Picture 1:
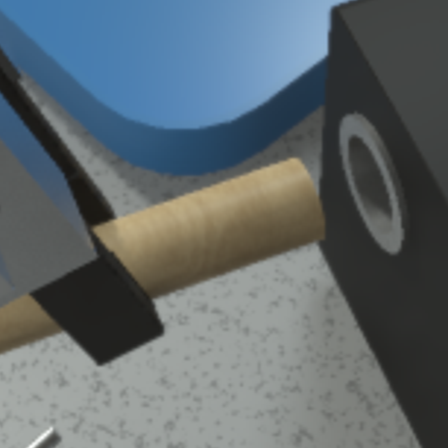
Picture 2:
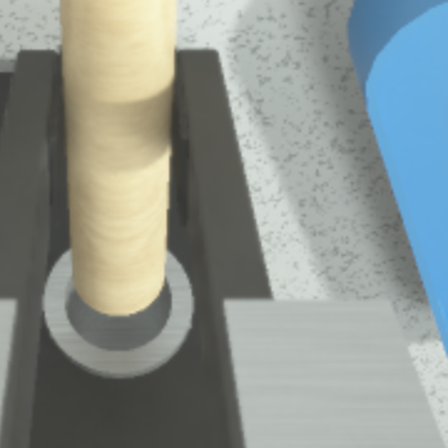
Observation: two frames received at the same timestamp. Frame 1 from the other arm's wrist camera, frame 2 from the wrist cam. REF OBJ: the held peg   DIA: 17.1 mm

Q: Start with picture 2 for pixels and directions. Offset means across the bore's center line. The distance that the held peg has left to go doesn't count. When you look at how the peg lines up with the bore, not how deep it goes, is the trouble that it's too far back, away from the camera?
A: No
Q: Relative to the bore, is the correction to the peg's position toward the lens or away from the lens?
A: Away from the lens
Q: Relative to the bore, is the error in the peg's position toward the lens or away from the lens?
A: Toward the lens
